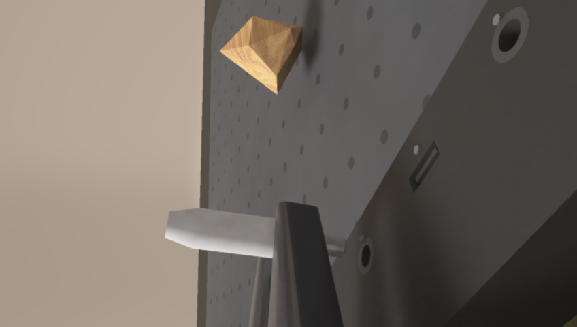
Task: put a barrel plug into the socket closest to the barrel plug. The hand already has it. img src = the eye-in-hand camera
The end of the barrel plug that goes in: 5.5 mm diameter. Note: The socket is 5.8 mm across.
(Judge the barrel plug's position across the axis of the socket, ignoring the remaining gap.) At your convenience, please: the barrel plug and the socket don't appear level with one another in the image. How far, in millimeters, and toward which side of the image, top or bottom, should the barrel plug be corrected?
Toward the bottom, 1 mm
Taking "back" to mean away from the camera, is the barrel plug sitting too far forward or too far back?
too far back
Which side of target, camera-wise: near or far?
Far.
